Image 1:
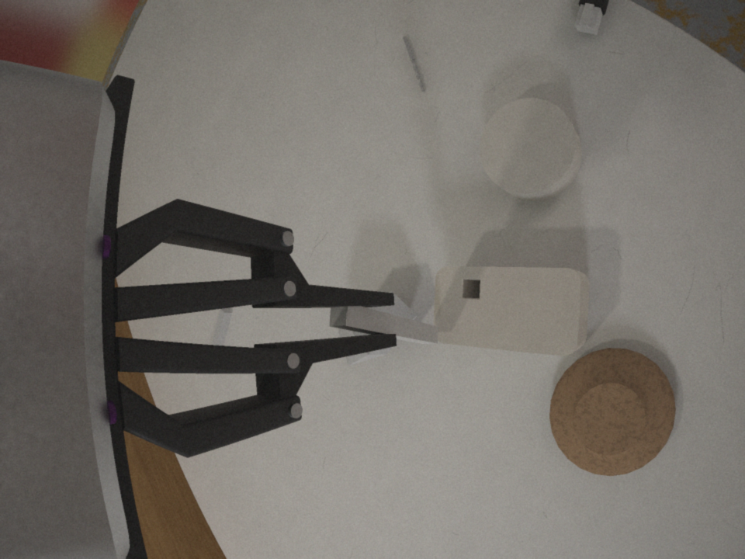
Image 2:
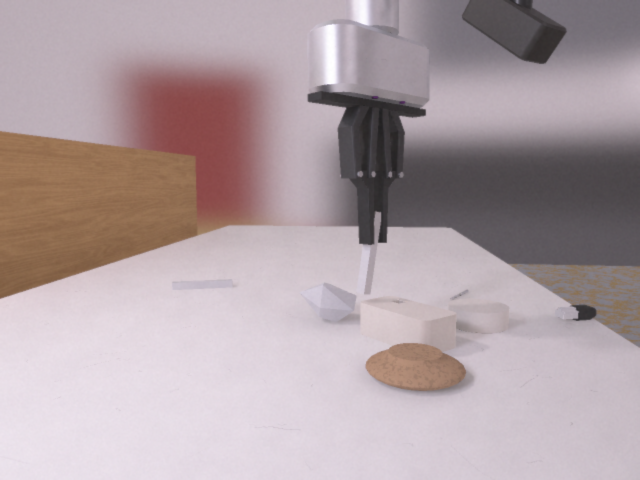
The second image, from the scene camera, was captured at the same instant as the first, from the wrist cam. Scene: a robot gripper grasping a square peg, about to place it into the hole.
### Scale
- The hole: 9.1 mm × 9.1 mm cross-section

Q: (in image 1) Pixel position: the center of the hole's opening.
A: (471, 288)
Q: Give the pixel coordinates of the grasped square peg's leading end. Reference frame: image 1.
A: (430, 335)
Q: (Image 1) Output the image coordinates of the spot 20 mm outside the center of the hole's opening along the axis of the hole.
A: (452, 287)
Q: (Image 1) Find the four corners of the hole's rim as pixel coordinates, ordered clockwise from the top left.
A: (462, 279), (480, 279), (479, 298), (462, 297)
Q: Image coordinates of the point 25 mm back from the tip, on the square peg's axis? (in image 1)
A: (402, 329)
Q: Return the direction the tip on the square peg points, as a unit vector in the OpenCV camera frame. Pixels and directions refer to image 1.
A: [0.60, 0.21, 0.77]
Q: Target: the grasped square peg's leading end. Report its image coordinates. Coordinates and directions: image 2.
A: (363, 293)
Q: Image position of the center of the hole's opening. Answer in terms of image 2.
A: (398, 301)
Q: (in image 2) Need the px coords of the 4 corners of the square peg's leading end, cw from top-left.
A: (356, 292), (362, 292), (370, 294), (363, 294)
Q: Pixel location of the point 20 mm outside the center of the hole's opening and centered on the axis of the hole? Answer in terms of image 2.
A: (399, 277)
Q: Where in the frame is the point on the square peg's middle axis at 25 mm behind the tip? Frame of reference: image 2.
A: (367, 263)
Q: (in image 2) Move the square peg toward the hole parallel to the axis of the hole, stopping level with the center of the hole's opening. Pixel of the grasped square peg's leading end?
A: (363, 301)
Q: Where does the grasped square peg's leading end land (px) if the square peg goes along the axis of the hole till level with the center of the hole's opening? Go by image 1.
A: (436, 334)
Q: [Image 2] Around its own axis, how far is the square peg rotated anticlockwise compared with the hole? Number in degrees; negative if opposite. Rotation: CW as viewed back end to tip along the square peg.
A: 7.4
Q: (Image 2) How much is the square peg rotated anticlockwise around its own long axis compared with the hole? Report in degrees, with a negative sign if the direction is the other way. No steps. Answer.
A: 7.4
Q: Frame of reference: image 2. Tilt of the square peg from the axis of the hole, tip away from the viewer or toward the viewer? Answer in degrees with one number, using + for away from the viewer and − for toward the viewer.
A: -7.2
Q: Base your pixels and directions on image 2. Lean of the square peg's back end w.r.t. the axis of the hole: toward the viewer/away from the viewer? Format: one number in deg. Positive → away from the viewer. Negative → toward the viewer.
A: 7.2
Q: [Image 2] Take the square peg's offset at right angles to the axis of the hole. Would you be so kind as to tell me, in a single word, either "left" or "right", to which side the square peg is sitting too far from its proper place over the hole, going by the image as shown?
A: left
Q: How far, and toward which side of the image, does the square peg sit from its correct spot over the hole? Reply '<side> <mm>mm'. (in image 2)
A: left 29.1mm
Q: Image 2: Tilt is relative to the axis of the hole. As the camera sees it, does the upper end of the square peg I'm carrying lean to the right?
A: Yes
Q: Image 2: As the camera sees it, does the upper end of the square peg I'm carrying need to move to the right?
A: No
